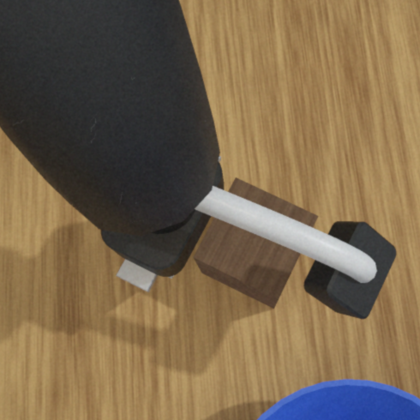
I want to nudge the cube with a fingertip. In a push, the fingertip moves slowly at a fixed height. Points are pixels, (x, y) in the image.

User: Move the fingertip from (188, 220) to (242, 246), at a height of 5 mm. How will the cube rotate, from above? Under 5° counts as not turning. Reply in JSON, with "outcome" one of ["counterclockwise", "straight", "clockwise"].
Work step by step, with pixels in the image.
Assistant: In the image, it goes mostly right.
The center of mass is at (255, 246). Projected to the push's height, it's at (255, 254).
The push's line passes through the center of mass.
Pushing right, through the center of mass, slides it with almost no turn.
Answer: {"outcome": "straight"}
